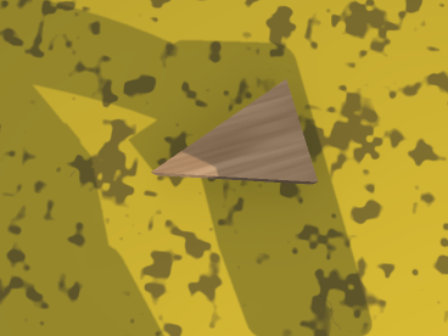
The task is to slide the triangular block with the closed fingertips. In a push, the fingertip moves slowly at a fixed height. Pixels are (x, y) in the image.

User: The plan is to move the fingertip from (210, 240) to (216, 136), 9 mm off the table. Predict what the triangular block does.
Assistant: It slides, and turns clockwise by about 40° (seen from above).

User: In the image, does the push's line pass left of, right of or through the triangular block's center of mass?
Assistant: Left of it

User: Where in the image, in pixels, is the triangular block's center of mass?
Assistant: (251, 146)
